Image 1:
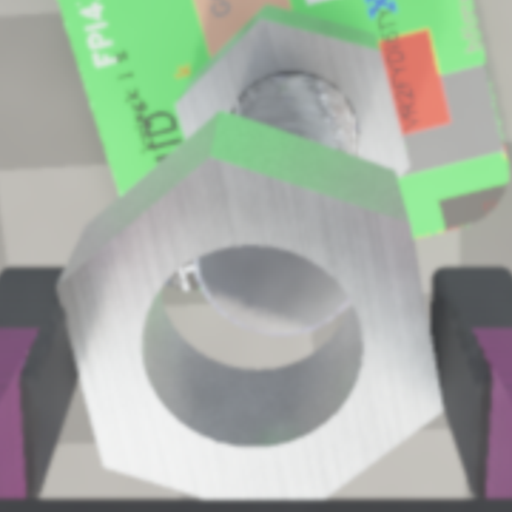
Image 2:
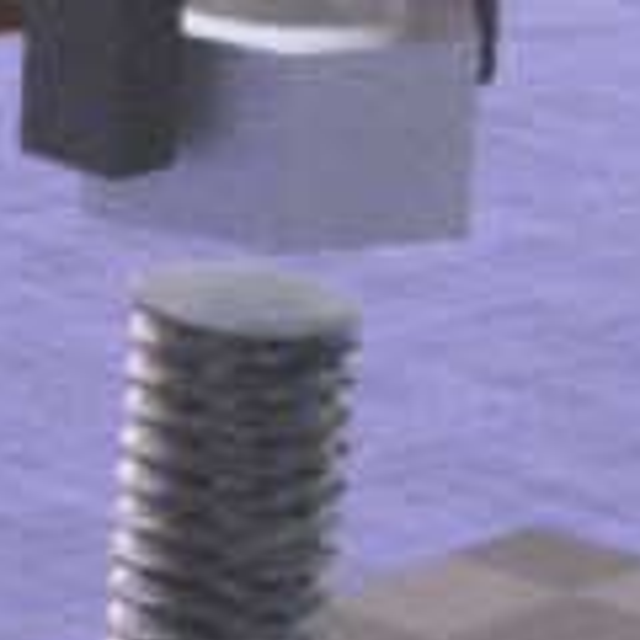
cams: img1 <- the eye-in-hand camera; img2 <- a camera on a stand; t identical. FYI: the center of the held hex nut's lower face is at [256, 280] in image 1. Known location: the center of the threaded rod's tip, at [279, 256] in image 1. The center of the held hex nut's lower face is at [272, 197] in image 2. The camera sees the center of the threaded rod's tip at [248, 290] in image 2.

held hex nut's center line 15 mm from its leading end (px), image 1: [253, 329]
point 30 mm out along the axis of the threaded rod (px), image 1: [268, 347]
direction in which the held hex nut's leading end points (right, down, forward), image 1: [0.02, -0.33, 0.94]
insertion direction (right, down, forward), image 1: [0.05, -0.31, 0.95]
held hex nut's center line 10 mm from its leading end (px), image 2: [277, 101]
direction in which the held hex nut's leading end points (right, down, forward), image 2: [-0.11, 0.91, 0.39]
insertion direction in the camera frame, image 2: [-0.15, 0.92, 0.37]
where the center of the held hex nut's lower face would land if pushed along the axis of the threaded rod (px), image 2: [264, 286]
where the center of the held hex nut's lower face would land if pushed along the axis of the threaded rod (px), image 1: [260, 256]
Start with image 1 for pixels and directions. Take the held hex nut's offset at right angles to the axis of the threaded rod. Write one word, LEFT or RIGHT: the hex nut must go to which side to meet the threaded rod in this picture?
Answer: RIGHT
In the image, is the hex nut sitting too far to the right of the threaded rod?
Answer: No
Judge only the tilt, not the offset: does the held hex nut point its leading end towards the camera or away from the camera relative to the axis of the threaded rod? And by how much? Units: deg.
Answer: 1° towards
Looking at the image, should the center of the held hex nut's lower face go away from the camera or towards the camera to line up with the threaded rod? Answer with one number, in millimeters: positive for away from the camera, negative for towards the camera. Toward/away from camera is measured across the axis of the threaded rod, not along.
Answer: -0.3
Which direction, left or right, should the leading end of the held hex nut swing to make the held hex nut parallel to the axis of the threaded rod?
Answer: right
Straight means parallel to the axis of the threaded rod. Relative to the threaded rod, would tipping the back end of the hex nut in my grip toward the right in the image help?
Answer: No
